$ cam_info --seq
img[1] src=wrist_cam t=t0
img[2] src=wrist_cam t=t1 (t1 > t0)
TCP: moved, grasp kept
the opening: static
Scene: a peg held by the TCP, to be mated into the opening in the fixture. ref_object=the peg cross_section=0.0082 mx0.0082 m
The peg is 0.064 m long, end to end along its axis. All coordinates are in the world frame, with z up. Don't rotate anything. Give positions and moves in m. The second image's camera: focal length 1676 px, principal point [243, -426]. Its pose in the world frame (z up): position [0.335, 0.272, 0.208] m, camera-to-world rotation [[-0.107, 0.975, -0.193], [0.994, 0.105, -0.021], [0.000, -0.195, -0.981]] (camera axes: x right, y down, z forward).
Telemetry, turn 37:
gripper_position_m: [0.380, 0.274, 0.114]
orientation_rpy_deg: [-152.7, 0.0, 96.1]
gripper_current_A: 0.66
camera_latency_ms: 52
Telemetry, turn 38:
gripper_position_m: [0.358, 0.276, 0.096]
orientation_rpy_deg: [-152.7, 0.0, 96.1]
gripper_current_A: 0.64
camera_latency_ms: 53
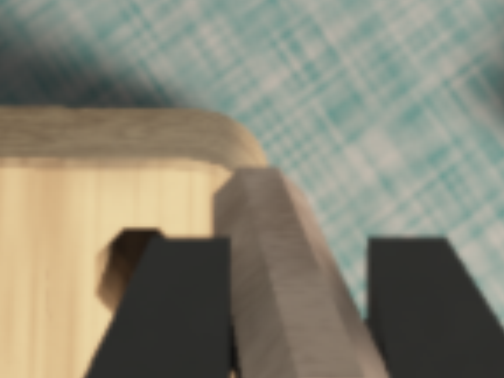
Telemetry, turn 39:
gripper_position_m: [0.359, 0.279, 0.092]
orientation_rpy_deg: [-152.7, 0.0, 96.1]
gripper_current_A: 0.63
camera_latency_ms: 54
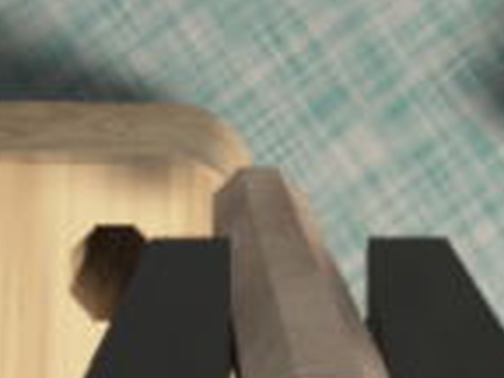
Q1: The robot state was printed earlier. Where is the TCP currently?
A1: [0.359, 0.279, 0.092]
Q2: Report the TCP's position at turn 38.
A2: [0.358, 0.276, 0.096]
